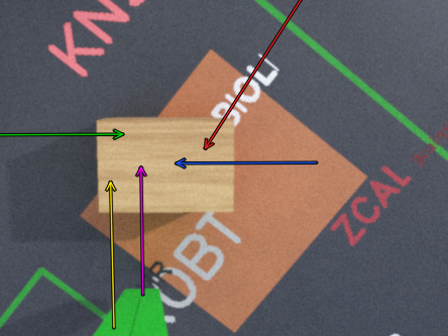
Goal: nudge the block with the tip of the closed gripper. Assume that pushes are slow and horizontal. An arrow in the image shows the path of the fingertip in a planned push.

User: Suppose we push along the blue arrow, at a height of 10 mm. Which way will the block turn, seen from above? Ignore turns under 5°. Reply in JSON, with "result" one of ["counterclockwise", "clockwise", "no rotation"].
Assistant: {"result": "no rotation"}
